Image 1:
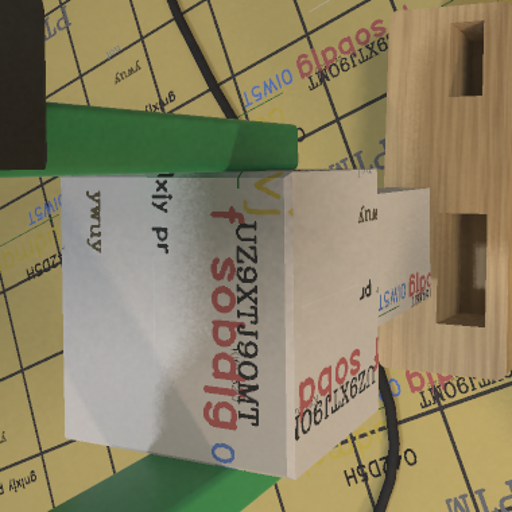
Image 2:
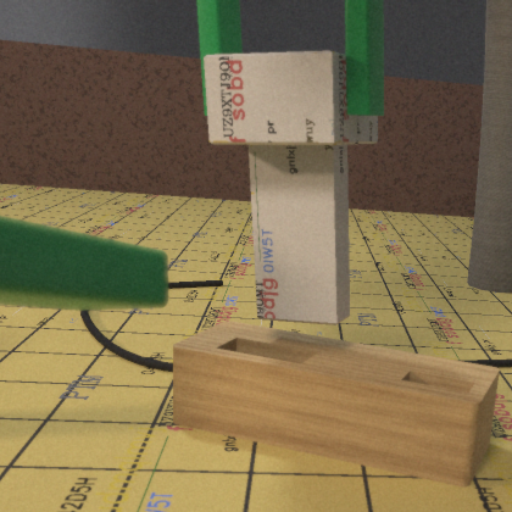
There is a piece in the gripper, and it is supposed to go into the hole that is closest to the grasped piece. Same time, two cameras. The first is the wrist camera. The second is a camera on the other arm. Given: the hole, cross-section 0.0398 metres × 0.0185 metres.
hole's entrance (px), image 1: (461, 269)
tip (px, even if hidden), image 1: (409, 241)
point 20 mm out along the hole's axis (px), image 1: (441, 274)
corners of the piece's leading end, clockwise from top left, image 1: (391, 190), (427, 191), (428, 292), (392, 290)
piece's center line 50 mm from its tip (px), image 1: (333, 264)
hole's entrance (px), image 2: (267, 350)
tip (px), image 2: (304, 318)
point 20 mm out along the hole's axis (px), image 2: (269, 305)
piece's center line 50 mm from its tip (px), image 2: (300, 203)
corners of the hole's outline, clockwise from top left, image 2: (215, 348), (236, 337), (318, 352), (301, 363)
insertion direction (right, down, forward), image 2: [-0.08, 0.94, 0.32]
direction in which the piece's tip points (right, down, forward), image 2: [0.00, 0.96, 0.29]
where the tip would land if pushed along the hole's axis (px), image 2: (302, 345)
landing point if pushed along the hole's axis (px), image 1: (423, 240)
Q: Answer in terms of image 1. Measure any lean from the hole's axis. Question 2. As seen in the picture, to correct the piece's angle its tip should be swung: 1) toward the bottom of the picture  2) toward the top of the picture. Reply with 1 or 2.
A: 1
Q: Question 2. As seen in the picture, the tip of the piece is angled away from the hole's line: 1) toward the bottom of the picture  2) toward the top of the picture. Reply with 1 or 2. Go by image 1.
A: 2
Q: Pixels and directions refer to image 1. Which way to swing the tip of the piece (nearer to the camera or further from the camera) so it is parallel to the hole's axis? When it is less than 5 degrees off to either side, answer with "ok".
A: ok
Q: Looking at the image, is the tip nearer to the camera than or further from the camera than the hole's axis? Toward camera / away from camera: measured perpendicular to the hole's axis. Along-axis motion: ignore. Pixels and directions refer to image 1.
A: further
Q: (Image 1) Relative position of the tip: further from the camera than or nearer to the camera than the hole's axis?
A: further
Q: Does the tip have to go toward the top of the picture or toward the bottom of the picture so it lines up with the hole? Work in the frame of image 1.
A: down
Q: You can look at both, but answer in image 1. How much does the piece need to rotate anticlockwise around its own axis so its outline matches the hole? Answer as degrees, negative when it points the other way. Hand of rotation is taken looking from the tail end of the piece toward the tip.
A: 0.0
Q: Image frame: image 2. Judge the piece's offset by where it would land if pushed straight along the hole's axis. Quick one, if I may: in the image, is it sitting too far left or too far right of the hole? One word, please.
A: right
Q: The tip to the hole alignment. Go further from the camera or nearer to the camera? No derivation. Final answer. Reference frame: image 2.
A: nearer
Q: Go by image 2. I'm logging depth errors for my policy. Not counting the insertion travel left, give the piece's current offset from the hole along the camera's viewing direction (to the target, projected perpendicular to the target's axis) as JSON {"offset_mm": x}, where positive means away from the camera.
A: {"offset_mm": 10}
